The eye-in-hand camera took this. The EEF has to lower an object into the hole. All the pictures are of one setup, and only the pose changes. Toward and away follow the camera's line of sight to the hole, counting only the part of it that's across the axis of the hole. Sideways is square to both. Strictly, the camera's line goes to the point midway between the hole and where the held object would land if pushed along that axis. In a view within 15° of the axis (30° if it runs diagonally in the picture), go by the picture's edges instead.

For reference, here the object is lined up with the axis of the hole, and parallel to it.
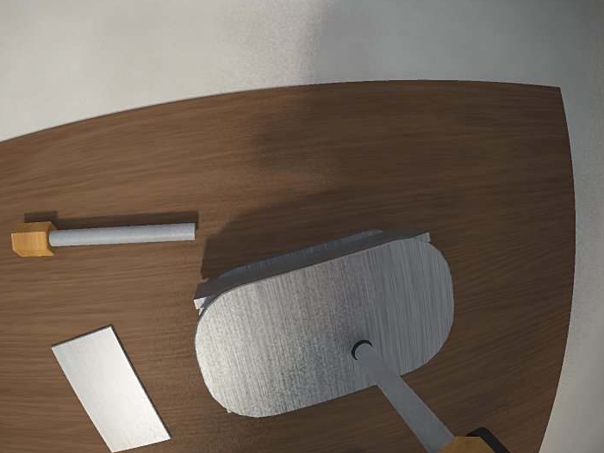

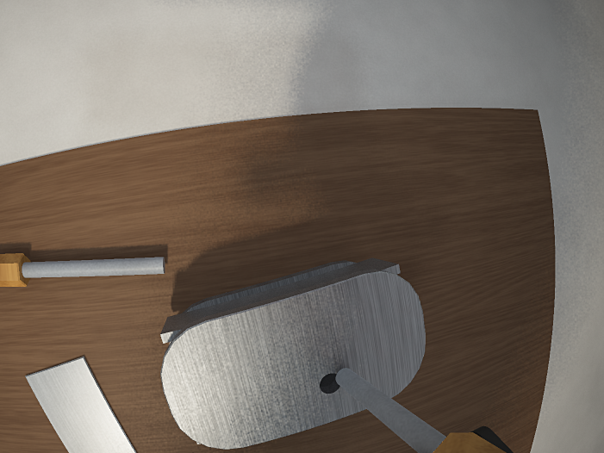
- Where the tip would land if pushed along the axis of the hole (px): [343, 376]

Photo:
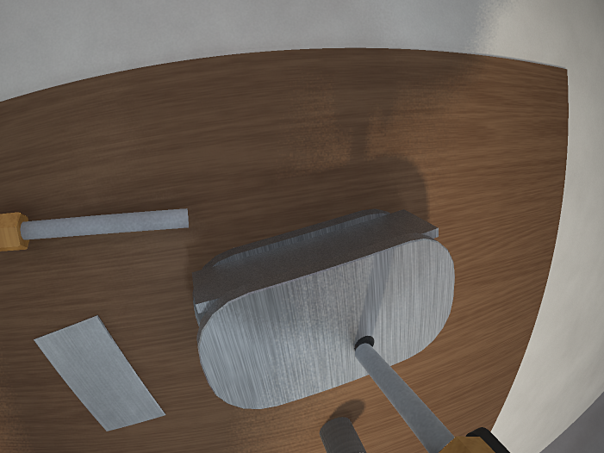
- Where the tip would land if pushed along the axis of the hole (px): [359, 346]

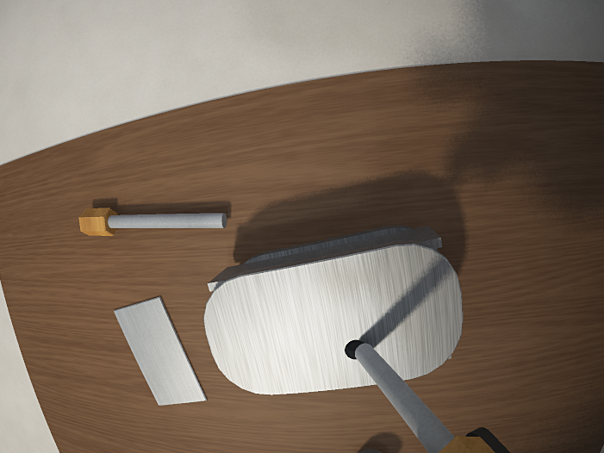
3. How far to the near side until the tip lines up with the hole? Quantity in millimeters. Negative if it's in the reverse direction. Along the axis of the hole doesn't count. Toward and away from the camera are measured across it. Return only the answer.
-1
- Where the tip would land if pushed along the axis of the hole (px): [363, 348]

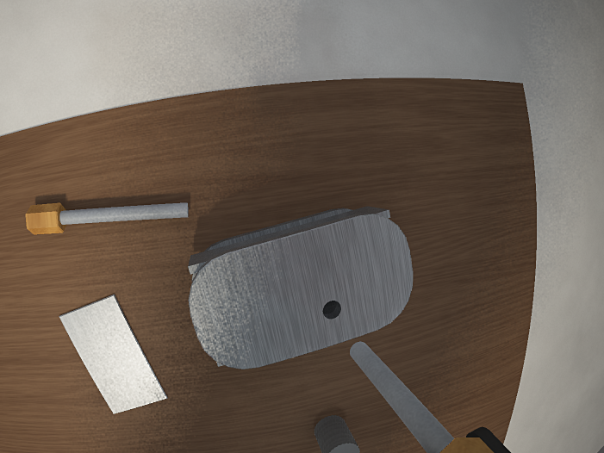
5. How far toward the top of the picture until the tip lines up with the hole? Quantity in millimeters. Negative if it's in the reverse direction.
4
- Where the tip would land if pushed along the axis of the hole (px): [332, 320]

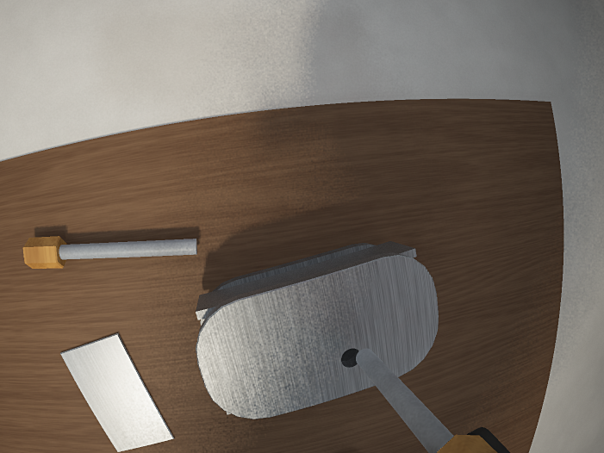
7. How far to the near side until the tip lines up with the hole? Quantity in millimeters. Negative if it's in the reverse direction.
-3
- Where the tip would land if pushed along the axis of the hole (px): [354, 345]

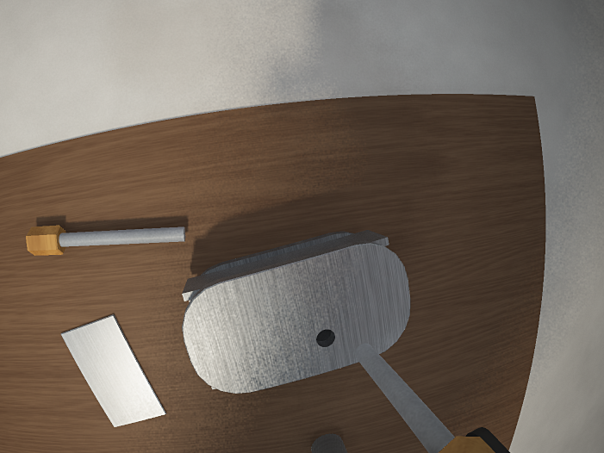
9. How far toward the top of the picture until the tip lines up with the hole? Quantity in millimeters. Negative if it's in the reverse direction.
-5
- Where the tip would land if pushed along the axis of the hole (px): [342, 325]

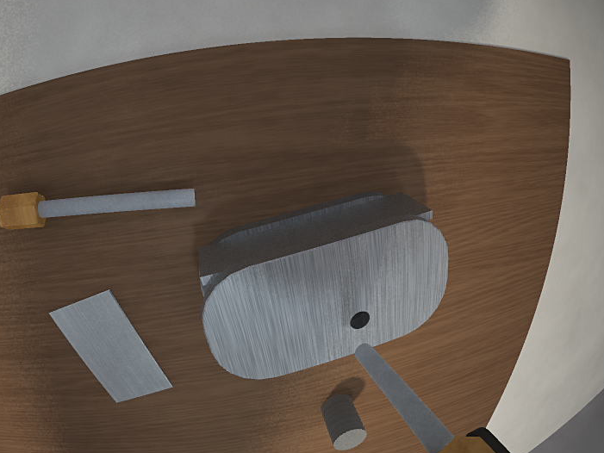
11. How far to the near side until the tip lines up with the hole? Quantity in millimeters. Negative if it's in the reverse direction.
1
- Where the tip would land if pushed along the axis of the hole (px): [350, 329]
